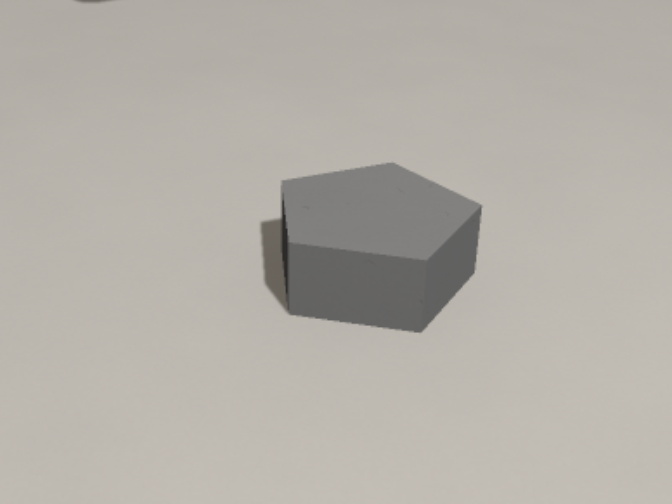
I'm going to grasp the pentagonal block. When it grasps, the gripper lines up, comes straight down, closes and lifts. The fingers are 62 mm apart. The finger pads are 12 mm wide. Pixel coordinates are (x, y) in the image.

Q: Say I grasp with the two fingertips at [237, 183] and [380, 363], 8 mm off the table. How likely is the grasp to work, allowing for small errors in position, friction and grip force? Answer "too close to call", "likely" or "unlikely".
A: too close to call
